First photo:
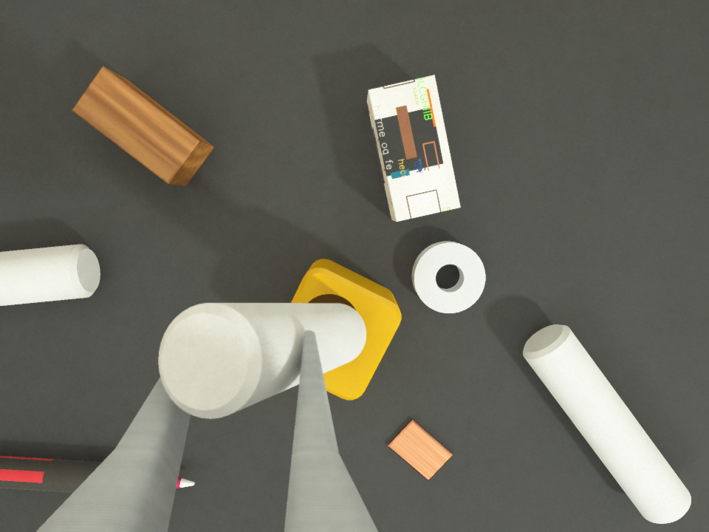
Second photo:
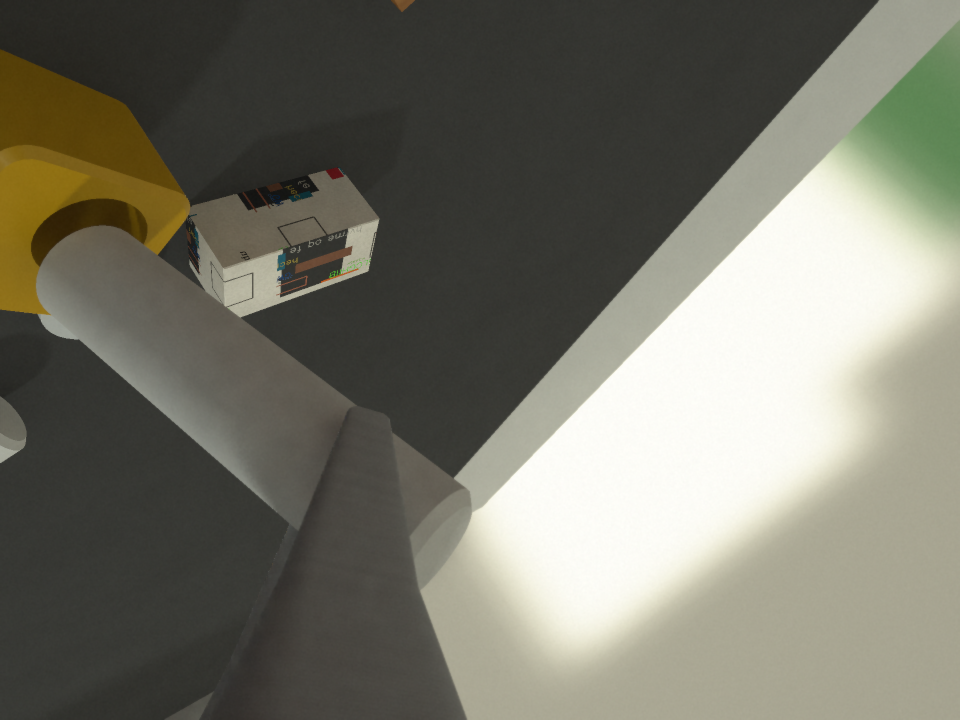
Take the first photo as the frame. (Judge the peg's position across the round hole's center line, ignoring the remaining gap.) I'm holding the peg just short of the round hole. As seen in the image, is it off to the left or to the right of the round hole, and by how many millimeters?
To the right, 3 mm
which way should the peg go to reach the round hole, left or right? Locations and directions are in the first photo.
left
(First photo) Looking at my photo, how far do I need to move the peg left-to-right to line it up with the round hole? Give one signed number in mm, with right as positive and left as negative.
-3 mm
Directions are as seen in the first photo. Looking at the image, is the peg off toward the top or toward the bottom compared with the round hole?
It's off toward the bottom of the image.
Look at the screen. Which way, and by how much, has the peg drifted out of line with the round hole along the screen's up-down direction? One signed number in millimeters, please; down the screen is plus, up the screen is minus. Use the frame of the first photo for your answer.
+3 mm
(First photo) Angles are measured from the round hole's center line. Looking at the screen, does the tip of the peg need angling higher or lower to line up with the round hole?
Higher
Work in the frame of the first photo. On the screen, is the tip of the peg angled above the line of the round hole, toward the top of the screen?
No
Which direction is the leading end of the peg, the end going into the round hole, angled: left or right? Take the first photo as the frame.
right
